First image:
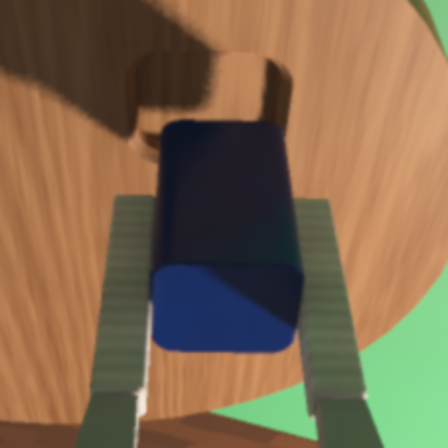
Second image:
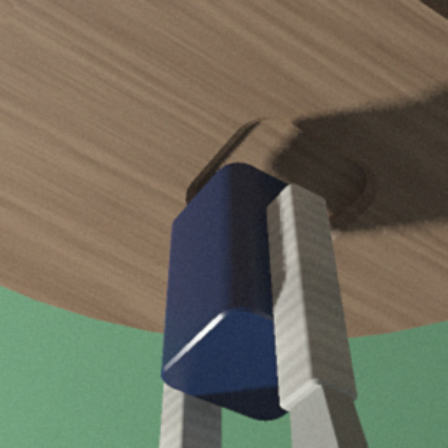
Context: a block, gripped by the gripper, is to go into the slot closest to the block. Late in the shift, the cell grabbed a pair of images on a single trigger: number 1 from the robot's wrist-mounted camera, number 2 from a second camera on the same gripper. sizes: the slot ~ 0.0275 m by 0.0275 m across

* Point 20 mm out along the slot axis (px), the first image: (206, 198)
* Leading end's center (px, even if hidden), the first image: (220, 163)
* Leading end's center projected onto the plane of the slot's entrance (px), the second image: (249, 190)
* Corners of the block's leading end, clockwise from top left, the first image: (162, 118), (284, 121), (273, 204), (162, 202)
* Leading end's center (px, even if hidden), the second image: (248, 218)
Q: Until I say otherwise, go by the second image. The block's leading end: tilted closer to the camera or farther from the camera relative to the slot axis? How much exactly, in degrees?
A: Closer, 3.2°
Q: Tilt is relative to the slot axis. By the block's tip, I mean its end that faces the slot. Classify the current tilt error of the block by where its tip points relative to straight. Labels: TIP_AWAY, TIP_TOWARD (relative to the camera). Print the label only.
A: TIP_TOWARD
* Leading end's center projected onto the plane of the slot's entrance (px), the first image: (220, 133)
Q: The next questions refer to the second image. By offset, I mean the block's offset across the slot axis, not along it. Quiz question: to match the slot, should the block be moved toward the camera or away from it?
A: Away from it
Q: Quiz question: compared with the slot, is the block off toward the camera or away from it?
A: Toward it
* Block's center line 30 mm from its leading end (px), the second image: (254, 363)
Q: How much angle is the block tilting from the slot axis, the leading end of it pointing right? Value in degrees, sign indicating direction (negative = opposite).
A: -3.0
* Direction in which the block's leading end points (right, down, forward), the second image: [0.01, -0.56, 0.83]
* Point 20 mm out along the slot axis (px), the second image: (282, 272)
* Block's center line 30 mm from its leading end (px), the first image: (225, 305)
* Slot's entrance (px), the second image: (280, 194)
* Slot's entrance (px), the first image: (207, 113)
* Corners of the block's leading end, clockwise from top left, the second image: (232, 156), (331, 206), (261, 272), (166, 229)
